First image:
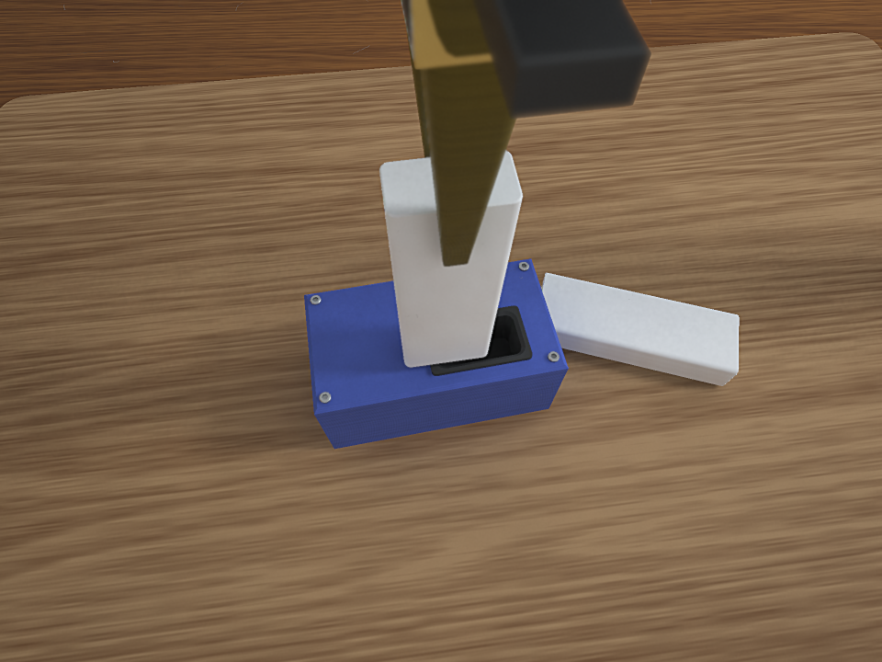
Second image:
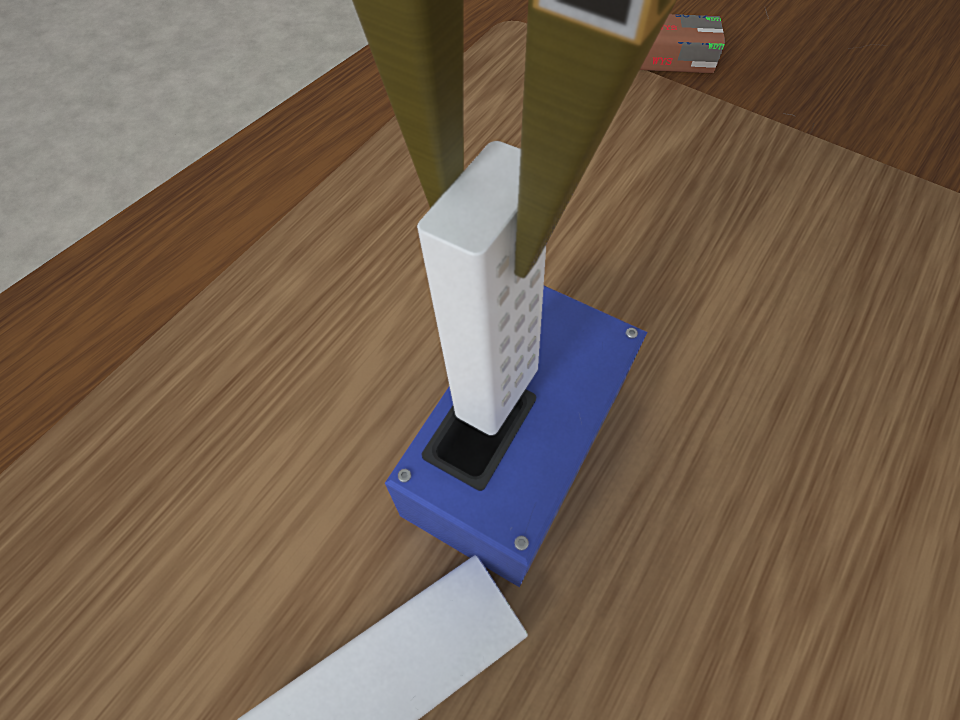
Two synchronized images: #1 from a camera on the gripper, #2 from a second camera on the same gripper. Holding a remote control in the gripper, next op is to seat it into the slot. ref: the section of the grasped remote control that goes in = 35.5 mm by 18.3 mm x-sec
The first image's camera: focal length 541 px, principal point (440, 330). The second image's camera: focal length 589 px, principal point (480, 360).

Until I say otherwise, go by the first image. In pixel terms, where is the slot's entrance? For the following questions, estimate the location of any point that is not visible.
(476, 338)

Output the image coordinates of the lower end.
(443, 343)

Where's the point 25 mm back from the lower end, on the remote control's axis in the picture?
(444, 316)

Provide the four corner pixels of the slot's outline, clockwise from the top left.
(430, 326), (512, 312), (523, 351), (439, 366)

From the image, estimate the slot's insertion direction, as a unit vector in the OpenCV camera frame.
[0.00, 0.48, 0.87]

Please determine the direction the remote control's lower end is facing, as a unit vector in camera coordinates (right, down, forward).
[-0.01, 0.43, 0.90]

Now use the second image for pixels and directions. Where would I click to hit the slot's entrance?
(480, 424)

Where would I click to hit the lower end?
(497, 390)

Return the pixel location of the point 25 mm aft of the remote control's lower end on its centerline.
(495, 357)

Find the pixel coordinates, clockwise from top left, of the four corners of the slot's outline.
(481, 375), (526, 398), (478, 478), (432, 452)

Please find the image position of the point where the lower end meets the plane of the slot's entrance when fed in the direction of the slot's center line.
(497, 393)

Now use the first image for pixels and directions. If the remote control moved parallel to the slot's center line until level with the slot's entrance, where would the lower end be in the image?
(443, 346)

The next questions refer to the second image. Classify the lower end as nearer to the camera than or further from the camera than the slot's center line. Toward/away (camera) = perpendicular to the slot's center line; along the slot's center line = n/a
further

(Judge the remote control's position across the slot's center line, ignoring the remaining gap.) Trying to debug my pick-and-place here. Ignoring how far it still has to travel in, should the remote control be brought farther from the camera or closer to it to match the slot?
Closer

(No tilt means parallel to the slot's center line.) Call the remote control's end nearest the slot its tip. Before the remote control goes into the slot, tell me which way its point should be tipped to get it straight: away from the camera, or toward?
Away

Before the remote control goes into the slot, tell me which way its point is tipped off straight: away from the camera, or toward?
Toward

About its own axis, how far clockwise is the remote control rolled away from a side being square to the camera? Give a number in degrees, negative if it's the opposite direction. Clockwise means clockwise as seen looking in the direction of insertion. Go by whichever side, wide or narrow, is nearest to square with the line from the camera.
34

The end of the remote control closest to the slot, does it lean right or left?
It leans right.
